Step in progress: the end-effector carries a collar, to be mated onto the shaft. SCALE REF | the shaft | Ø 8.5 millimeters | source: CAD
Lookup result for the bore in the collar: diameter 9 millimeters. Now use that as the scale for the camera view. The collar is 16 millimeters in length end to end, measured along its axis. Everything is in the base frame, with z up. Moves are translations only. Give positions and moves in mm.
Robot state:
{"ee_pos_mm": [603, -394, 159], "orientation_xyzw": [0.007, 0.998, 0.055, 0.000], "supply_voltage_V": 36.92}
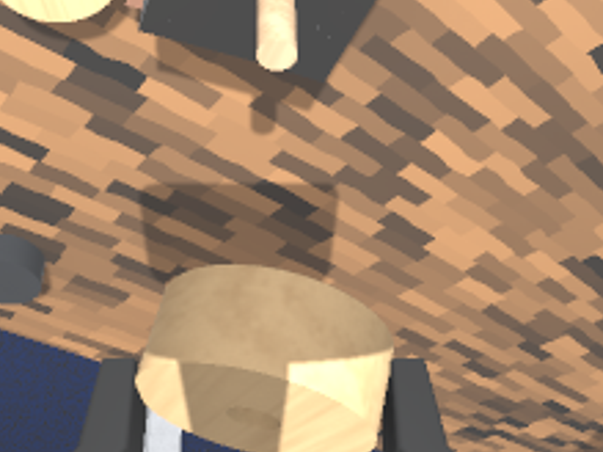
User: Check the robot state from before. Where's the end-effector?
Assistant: [603, -394, 159]
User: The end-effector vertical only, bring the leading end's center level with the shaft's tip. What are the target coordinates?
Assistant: [603, -394, 96]
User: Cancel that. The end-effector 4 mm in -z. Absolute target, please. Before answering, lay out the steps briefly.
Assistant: Now at [603, -394, 159]
Move by [0, 0, -4]
x: 603 + 0 = 603
y: -394 + 0 = -394
z: 159 - 4 = 155
So: [603, -394, 155]
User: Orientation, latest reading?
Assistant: [0.007, 0.998, 0.055, 0.000]
